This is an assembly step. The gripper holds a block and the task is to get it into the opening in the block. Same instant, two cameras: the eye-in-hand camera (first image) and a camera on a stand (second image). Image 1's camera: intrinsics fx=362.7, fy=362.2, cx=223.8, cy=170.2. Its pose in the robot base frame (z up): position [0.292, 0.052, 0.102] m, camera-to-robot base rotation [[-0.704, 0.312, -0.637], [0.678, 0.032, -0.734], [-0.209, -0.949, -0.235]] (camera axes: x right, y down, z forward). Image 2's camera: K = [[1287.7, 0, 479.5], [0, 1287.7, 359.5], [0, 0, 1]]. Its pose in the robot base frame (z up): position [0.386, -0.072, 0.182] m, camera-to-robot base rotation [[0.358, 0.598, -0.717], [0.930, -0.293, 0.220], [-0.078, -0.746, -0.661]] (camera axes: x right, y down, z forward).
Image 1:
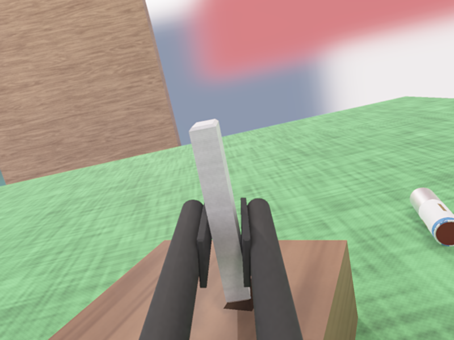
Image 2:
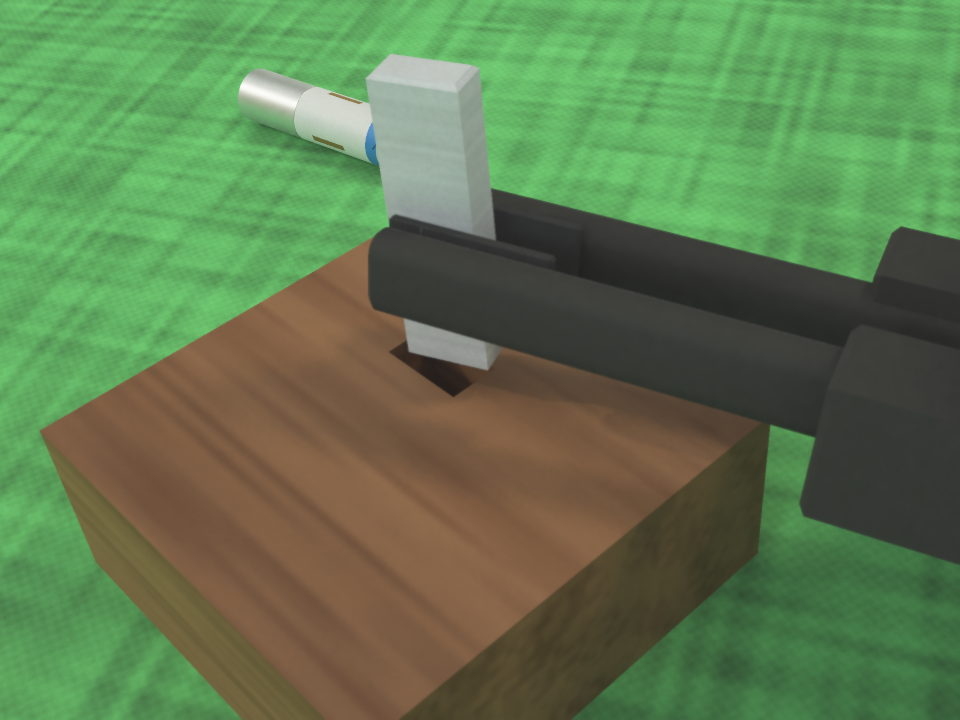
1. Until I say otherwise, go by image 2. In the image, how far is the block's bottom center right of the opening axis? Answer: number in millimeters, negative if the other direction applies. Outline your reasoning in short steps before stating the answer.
Bottom at x=457, y=351, opening at x=441, y=360
Gap along the axis ≈ 4.9 mm
Pushed straight in, it lands at x=460, y=372
Its miss has a component of 17.2 px right
Scale that way ≈ 5.8 px/mm
Offset = 17.2 / 5.8 = 3.0 mm
=> 3.0

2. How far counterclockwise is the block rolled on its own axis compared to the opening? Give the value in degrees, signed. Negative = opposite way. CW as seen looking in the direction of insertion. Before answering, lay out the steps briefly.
Across its bottom, its midline runs from x=423, y=343 to x=493, y=359
Matched to the opening, that would run from x=432, y=334 to x=483, y=368
So it's rolled about 23° counterclockwise
=> 23

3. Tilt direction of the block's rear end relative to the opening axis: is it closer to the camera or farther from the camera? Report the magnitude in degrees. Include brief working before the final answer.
Bottom at x=457, y=351
50 mm back along its center line: x=424, y=85
If it were straight, that would be at x=426, y=89
The difference has a component of 3.8 px farther from the camera
At about 3.48 px/mm, that's 3.8 / 3.48 = 1.1 mm
Its rear end leans asin(1.1 / 50) = 1° that way, so its bottom points closer to the camera
=> farther, 1°

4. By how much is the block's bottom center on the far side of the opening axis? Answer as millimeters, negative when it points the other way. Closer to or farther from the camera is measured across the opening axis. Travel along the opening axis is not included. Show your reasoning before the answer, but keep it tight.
Image 2: bottom at x=457, y=351, opening at x=441, y=360
Image 1: bottom at x=238, y=288, opening at x=247, y=293
Let g be the gap along the axis, d the offset away from image 2's camera, and s the offset to the right in image 2
s ≈ 3.0 mm
In image 2 it looks 1.1 mm out along the axis: 0.75 g + 0.66 d - 0.01 s = 1.1
In image 1 it looks -2.3 mm across the axis (right is positive): 0.91 d + 0.42 s = -2.3
Solving: g = 4.9 mm, d = -3.9 mm
=> -3.9
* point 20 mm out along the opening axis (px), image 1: x=234, y=238
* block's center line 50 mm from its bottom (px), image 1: x=206, y=132
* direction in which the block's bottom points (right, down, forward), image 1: [0.19, 0.96, 0.22]
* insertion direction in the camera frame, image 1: [0.21, 0.95, 0.23]
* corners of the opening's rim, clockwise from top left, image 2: x=388, y=351, x=430, y=325, x=495, y=368, x=453, y=397
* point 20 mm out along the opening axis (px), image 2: x=429, y=268
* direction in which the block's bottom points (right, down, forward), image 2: [0.09, 0.76, 0.65]
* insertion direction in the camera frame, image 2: [0.08, 0.75, 0.66]
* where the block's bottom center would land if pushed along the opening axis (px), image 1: x=241, y=302

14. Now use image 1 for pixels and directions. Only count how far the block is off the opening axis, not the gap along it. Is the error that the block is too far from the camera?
No

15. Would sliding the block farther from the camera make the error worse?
No
